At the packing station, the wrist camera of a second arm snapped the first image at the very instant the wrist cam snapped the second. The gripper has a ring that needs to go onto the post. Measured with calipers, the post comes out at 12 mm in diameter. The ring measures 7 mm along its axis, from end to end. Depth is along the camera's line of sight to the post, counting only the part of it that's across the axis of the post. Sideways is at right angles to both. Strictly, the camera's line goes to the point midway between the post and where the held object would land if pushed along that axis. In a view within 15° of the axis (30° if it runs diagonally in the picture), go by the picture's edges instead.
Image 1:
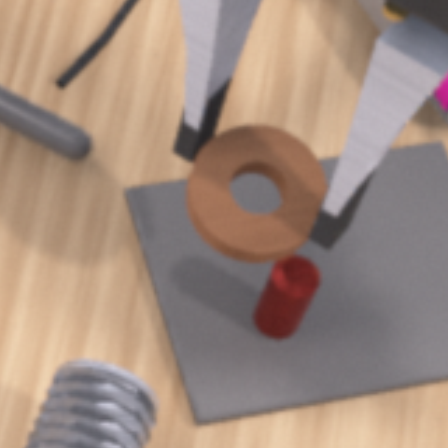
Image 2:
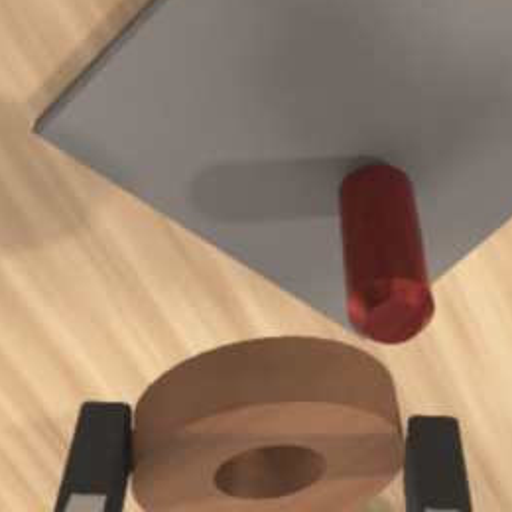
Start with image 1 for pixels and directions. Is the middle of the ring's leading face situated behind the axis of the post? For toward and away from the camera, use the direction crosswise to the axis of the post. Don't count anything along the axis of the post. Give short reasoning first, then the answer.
Image 1: leading end at (252, 199), post at (298, 270)
Image 2: leading end at (265, 406), post at (392, 323)
Let g be the gap along the axis, d the offset away from image 1's camera, and s the offset to the right in image 1
s ≈ -16.3 mm
In image 1 it looks 10.8 mm out along the axis: 0.56 g + 0.83 d + 0.03 s = 10.8
In image 2 it looks 7.2 mm out along the axis: 0.76 g - 0.64 d - 0.05 s = 7.2
Solving: g = 12.7 mm, d = 5.1 mm
=> Yes
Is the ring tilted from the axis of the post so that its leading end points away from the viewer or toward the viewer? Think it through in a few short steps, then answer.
If it were straight, the ring would be seen about 36° from end-on
It's seen about 24° from end-on
Its back end leans 36 - 24 = 12° toward the viewer, so its leading end points away from the viewer
=> Away
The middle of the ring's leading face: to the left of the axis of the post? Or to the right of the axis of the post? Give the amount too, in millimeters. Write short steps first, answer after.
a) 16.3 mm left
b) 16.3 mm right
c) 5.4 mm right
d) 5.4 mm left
Leading end at (252, 199), post at (298, 270)
Gap along the axis ≈ 12.7 mm
Pushed straight on, it lands at (241, 228)
Its miss has a component of 68.6 px to the left
Scale that way ≈ 4.2 px/mm
Offset = 68.6 / 4.2 = 16.3 mm
=> a
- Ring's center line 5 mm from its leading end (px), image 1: (256, 191)
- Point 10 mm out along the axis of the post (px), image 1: (308, 248)
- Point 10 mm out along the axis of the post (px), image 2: (401, 391)
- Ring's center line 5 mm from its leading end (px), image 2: (268, 451)
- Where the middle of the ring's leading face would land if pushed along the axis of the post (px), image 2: (266, 317)
